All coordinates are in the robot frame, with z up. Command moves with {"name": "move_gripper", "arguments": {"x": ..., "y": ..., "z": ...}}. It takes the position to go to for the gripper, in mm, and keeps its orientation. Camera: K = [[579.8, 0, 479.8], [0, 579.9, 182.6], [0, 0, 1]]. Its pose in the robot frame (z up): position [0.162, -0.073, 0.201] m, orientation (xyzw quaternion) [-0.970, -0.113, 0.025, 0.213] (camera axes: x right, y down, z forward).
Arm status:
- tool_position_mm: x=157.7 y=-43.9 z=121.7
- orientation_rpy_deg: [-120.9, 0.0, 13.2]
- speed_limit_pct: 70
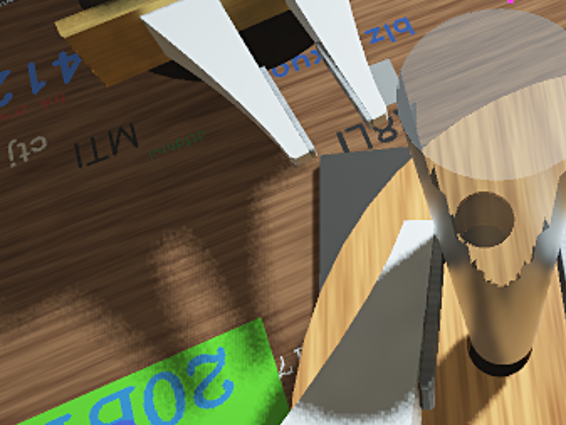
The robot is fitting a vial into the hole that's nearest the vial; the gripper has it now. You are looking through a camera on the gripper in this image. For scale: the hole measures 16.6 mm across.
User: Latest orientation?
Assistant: [-120.9, 0.0, 13.2]
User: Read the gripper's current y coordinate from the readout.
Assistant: -43.9
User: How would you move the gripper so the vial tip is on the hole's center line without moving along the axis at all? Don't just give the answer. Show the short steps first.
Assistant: Now at x=157.7 y=-43.9 z=121.7
Move by x=-0.2 y=-1.2 z=0.0
x: 157.7 - 0.2 = 157.5
y: -43.9 - 1.2 = -45.1
z: 121.7 + 0.0 = 121.7
=> {"name": "move_gripper", "arguments": {"x": 157.5, "y": -45.1, "z": 121.7}}
